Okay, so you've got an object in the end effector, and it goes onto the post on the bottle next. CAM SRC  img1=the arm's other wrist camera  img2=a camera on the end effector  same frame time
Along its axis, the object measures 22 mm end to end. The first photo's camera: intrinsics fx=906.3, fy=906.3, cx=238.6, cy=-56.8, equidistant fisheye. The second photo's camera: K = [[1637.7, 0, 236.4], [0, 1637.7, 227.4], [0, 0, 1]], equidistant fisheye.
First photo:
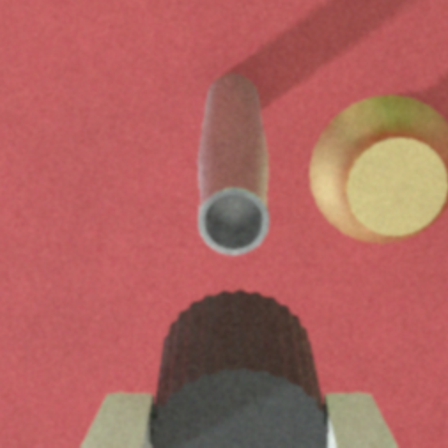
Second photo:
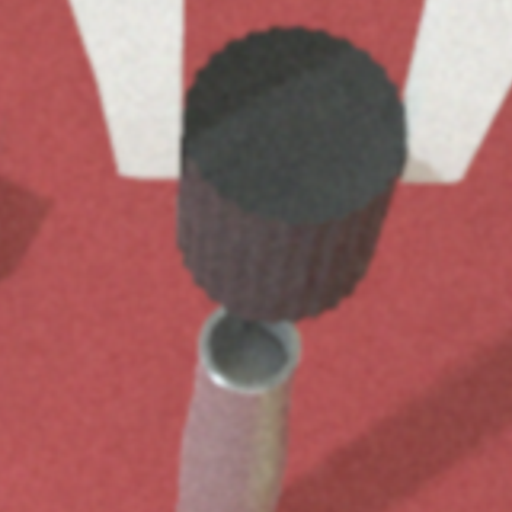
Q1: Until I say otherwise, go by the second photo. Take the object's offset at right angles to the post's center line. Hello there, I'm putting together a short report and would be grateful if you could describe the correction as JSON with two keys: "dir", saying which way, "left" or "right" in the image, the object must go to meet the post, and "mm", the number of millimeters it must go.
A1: {"dir": "left", "mm": 1}
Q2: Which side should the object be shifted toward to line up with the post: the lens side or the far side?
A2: the far side
